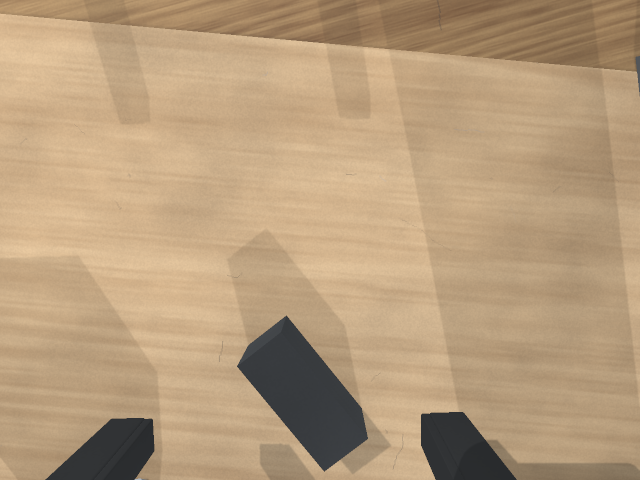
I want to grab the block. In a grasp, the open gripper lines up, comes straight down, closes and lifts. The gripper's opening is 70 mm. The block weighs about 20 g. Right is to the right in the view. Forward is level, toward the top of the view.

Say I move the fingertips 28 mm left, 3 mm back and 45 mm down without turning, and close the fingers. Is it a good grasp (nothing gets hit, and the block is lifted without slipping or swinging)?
No

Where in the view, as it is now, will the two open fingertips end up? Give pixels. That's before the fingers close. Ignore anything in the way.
(133, 371) and (317, 368)

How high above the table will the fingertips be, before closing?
12 mm

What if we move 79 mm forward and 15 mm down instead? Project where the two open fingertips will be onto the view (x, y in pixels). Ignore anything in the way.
(168, 140) and (412, 135)

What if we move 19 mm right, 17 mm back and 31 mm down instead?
(250, 427) and (452, 424)

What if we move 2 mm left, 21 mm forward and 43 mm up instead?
(6, 469) and (483, 461)

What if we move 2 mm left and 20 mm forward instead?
(144, 358) and (415, 353)

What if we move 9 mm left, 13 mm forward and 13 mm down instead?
(141, 367) and (380, 363)
